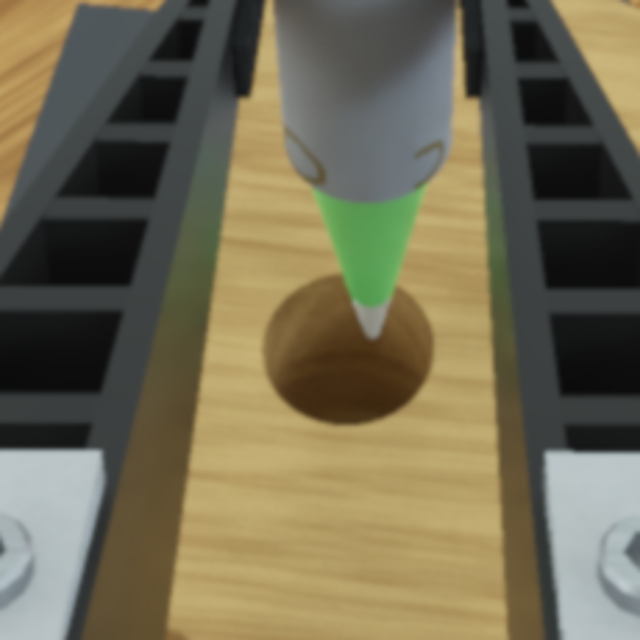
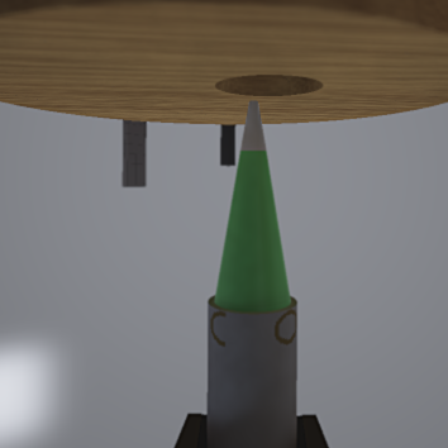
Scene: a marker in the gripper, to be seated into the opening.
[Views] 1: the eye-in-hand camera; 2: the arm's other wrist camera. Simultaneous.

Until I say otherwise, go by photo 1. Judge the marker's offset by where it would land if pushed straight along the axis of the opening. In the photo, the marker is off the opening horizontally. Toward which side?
The right side

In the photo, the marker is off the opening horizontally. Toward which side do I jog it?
The left side

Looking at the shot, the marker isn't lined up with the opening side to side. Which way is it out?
Right
